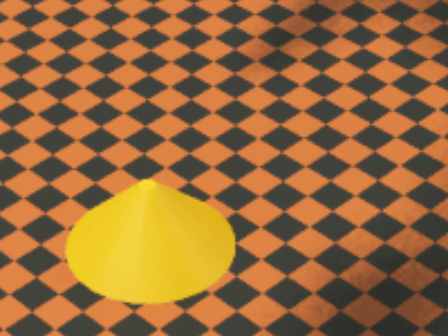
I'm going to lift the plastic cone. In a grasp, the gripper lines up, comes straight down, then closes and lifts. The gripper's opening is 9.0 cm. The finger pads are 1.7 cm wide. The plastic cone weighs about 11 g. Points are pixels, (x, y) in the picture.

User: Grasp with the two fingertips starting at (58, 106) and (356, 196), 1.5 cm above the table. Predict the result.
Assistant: The fingers miss it, and close on air.
